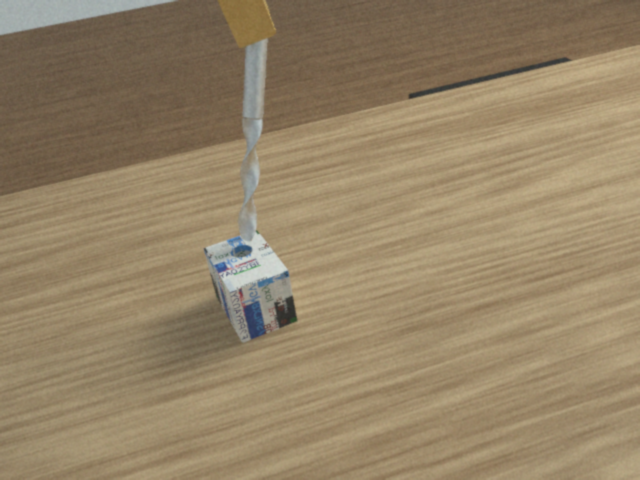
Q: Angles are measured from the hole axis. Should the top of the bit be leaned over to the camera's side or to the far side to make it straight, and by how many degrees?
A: To the camera's side, 14 degrees.

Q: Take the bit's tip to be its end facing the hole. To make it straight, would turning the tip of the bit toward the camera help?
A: No

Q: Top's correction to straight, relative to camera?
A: 14° toward the camera.

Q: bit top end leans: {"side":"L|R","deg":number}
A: {"side":"R","deg":15}

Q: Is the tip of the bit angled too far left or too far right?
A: Too far left

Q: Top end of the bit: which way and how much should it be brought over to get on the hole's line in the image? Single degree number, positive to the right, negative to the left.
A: -15°

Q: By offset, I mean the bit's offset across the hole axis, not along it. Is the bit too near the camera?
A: No

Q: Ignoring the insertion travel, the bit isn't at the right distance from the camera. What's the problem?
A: It's too far from the camera.

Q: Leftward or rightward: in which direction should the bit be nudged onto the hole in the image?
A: Leftward
